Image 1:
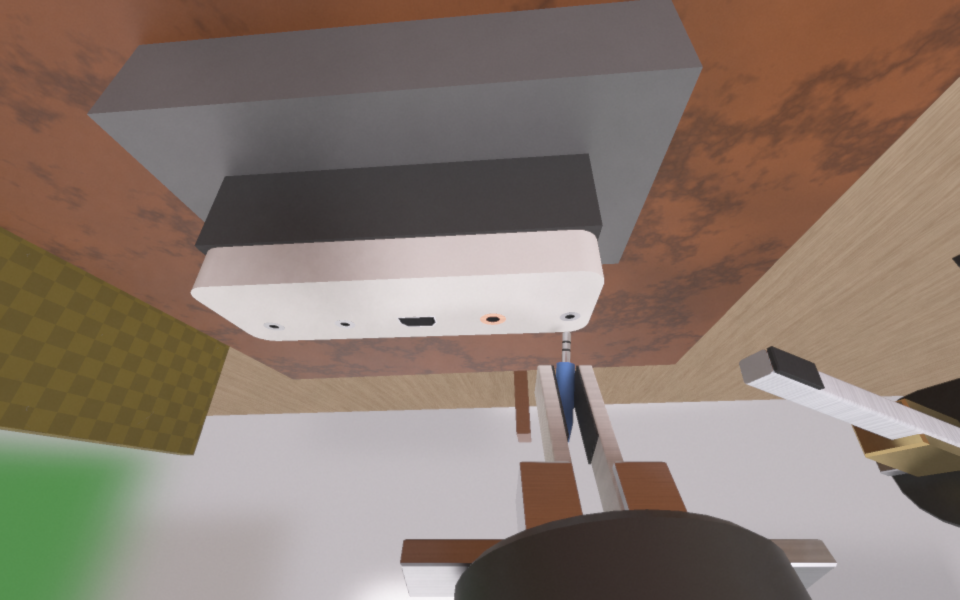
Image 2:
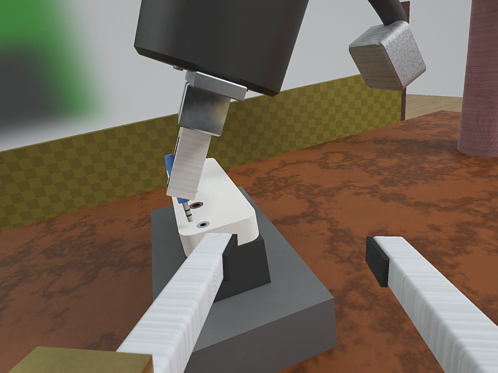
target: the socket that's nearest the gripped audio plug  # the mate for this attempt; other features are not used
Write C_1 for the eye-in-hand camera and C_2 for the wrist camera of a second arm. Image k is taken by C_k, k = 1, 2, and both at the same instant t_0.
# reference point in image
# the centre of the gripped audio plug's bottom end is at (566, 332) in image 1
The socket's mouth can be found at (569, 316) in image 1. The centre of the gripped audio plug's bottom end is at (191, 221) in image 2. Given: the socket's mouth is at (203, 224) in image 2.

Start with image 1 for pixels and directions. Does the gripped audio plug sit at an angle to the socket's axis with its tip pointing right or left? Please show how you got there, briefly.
Tip at (566, 332)
30 mm back along its center line: (564, 404)
If it were straight, that would be at (575, 403)
The difference has a component of 11.2 px left
At about 2.62 px/mm, that's 11.2 / 2.62 = 4.3 mm
Its rear end leans asin(4.3 / 30) = 8° that way, so its tip points right
=> Right
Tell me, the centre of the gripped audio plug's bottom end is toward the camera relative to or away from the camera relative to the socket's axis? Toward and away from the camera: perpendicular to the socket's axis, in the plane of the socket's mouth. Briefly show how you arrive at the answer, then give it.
Image 1: tip at (566, 332), socket at (569, 316)
Image 2: tip at (191, 221), socket at (203, 224)
Let g be the gap along the axis, d the offset away from image 1's camera, and s the offset to the right in image 1
s ≈ -2.0 mm
In image 1 it looks 6.5 mm out along the axis: 0.91 g + 0.42 d = 6.5
In image 2 it looks -6.7 mm across the axis (right is positive): -0.98 d + 0.22 s = -6.7
Solving: g = 4.2 mm, d = 6.4 mm
=> Away
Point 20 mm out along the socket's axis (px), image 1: (575, 362)
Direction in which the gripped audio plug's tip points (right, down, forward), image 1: [0.13, -0.90, 0.41]
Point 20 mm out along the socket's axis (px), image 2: (196, 196)
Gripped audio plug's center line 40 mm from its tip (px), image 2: (170, 161)
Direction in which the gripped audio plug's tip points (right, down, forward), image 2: [0.25, 0.93, 0.28]
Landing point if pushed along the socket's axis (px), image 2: (192, 227)
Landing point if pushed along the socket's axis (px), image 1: (565, 323)
